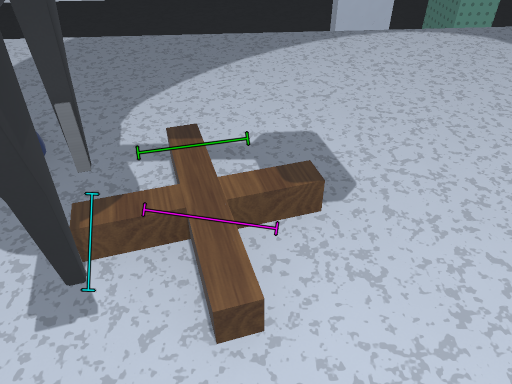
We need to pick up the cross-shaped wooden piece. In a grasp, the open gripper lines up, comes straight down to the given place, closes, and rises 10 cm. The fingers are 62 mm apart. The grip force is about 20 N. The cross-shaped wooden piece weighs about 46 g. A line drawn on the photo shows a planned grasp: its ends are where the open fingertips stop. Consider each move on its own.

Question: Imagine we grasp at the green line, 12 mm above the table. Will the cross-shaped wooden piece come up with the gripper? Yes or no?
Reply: Yes

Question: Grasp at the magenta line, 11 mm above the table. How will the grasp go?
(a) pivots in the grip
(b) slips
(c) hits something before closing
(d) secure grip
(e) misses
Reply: c
